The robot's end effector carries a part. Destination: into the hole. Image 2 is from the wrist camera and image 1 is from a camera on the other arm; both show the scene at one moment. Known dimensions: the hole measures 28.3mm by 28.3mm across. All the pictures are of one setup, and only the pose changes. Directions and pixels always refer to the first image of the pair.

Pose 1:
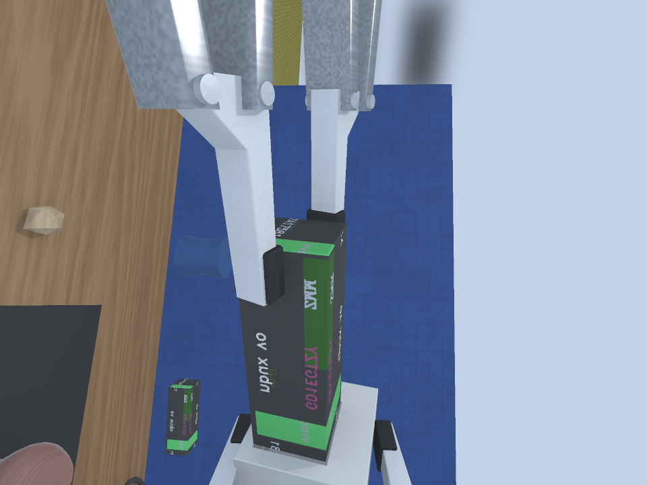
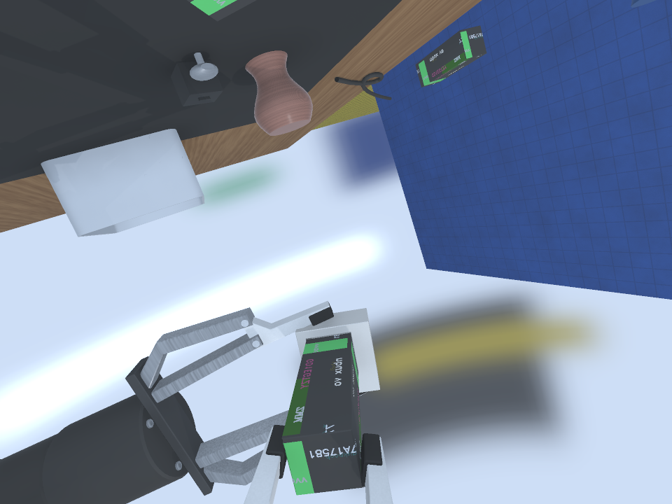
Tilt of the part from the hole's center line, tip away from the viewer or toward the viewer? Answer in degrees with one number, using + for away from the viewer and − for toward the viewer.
0.0

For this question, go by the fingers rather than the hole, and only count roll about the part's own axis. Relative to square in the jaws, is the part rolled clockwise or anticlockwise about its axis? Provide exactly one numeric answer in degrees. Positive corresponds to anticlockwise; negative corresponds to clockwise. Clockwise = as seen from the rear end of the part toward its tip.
15.0

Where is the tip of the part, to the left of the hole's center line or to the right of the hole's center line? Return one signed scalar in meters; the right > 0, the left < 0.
-0.0001

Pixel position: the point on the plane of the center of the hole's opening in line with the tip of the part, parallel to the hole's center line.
[300, 422]

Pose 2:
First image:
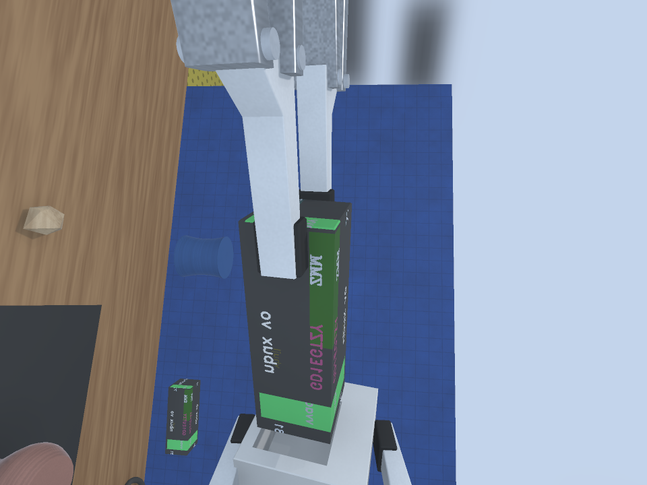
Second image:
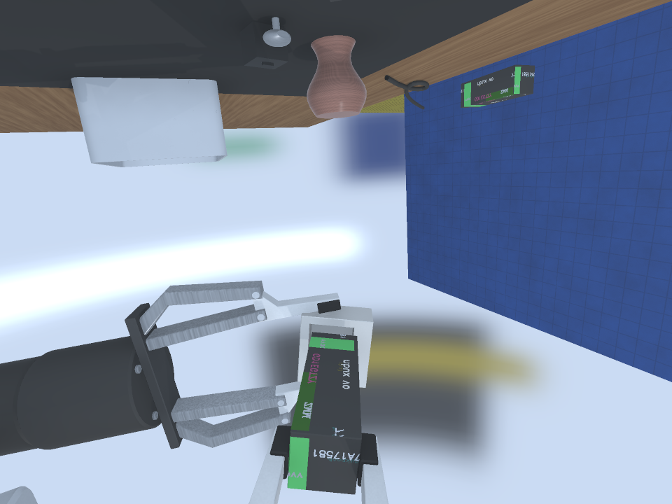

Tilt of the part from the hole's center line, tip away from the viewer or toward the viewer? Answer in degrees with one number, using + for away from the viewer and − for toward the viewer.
0.0

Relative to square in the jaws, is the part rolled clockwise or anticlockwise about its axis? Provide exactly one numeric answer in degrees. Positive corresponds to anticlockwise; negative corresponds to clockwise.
0.0

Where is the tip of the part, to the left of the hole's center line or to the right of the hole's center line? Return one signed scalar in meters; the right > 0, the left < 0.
0.0015

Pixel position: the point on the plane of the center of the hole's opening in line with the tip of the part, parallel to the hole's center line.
[304, 418]

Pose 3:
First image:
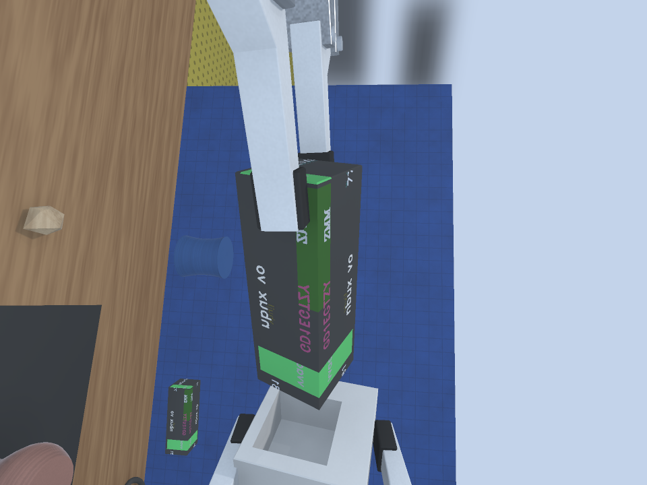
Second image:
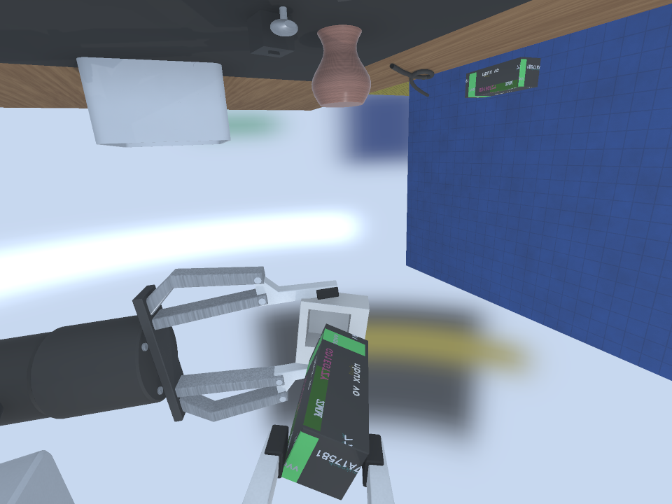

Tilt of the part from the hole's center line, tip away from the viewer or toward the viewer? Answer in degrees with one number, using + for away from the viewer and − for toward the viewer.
2.2

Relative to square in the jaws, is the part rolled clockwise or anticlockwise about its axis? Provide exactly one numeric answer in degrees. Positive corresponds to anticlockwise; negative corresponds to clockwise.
-18.1

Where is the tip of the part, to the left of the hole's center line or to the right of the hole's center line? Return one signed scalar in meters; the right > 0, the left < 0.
0.0031

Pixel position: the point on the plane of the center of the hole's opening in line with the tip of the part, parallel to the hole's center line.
[307, 406]

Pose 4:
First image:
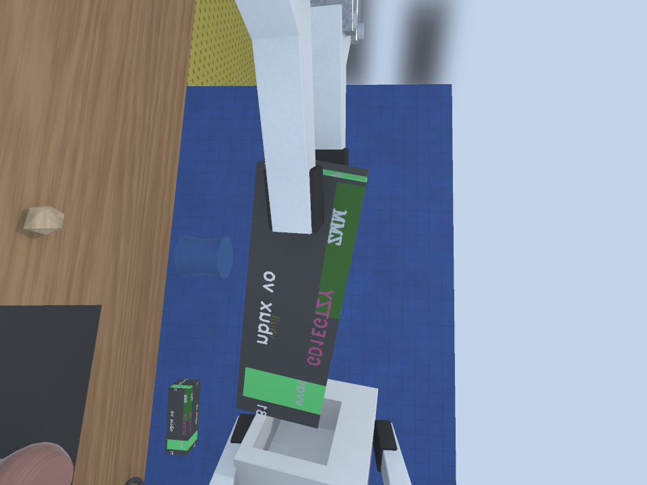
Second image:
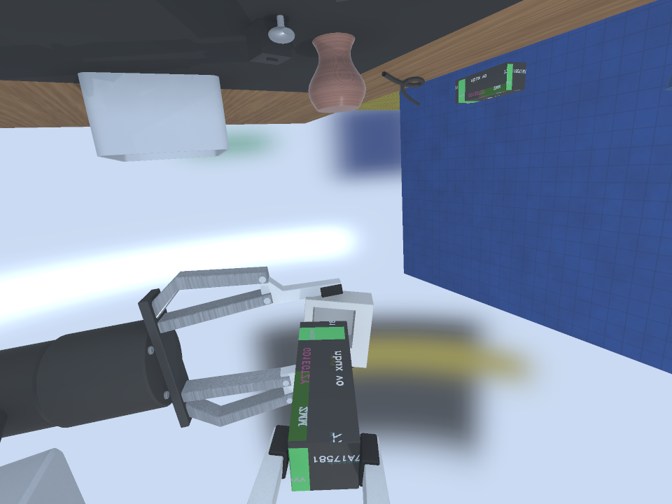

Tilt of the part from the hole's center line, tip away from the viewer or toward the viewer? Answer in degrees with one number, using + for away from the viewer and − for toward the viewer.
-1.2

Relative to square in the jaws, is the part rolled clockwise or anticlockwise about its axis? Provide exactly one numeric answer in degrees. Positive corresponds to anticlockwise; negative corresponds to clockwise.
4.4

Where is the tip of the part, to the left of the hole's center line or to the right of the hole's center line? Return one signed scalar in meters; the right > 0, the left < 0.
-0.0046

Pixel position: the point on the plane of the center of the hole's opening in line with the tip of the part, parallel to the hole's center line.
[288, 431]

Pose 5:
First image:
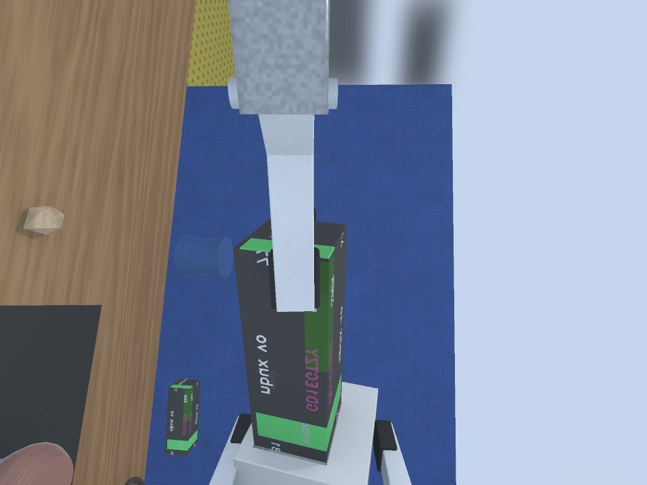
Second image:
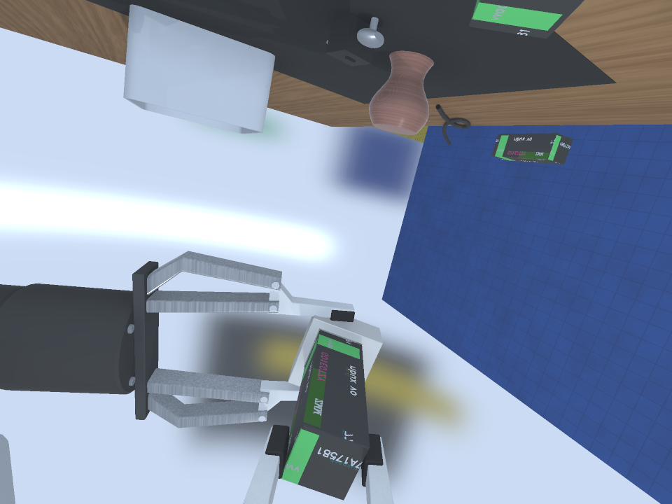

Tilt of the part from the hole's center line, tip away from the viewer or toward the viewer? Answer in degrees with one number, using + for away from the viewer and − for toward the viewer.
0.6

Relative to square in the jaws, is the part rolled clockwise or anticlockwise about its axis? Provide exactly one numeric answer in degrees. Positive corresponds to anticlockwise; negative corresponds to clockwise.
-16.6

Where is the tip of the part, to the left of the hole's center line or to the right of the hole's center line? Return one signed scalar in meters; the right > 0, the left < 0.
0.0002

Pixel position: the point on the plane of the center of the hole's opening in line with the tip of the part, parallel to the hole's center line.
[300, 422]

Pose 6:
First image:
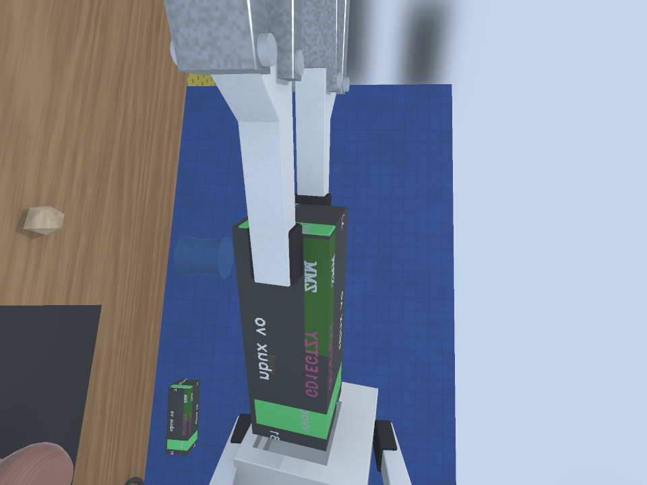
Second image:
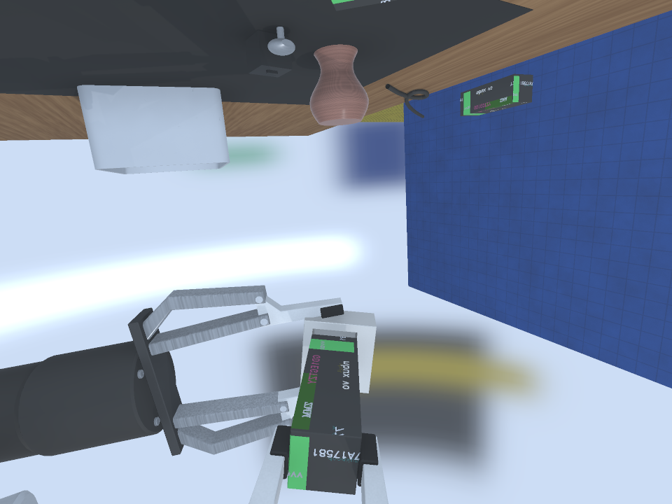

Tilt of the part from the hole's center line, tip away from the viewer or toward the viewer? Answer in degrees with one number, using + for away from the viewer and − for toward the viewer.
0.0

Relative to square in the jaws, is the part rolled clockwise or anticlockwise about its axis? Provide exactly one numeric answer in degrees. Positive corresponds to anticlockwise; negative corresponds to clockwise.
0.0

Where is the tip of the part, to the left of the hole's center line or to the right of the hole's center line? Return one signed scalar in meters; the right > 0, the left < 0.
0.0000

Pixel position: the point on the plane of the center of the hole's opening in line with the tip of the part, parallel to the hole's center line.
[300, 422]
